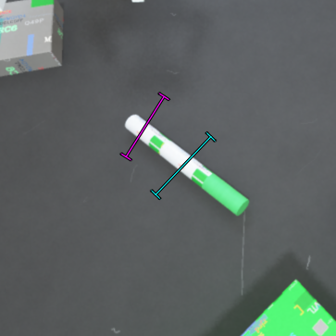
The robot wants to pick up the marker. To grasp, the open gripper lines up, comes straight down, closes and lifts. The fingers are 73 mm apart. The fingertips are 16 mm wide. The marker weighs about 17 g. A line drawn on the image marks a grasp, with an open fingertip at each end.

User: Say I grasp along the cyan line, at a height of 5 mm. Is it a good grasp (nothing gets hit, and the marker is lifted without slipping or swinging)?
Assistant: Yes
